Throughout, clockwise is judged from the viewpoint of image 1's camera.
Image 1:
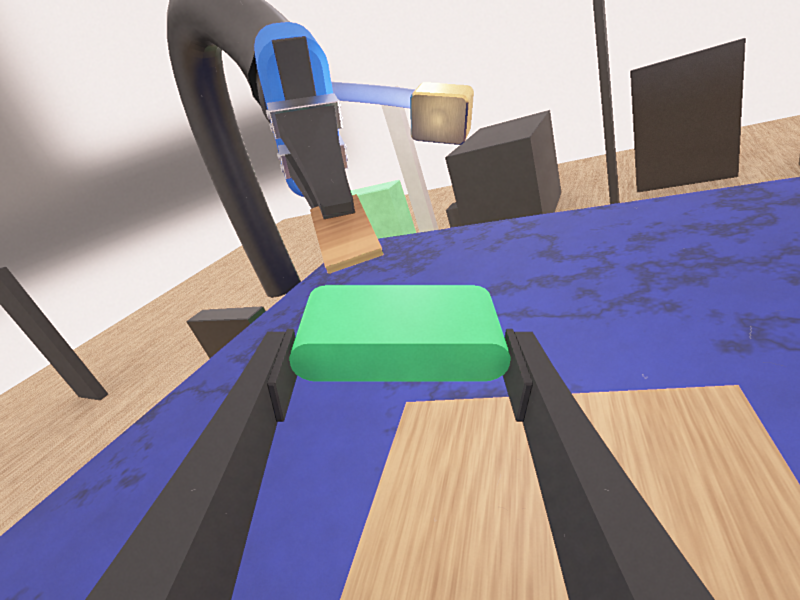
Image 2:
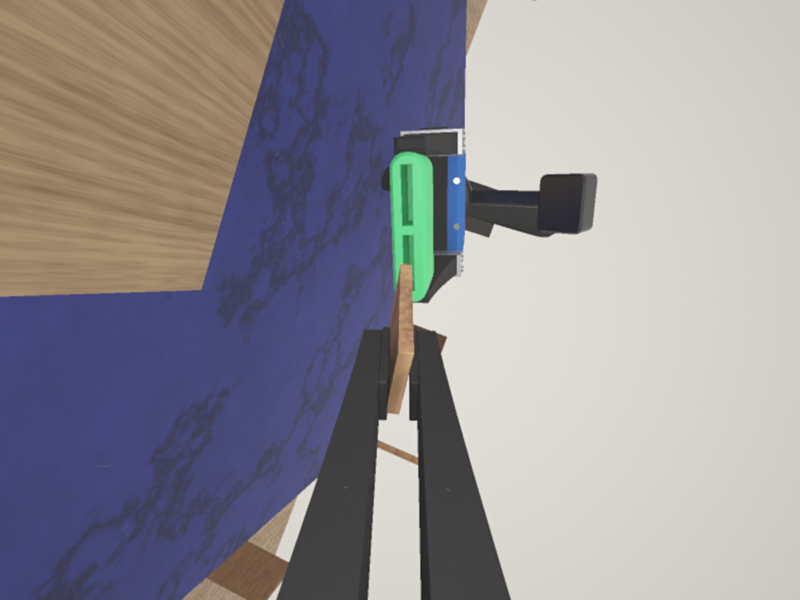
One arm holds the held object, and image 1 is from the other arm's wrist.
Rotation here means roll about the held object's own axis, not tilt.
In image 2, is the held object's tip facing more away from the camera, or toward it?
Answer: Away

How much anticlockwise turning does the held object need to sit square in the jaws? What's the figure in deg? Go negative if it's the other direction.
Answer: -8

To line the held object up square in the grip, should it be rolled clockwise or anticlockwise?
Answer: Clockwise
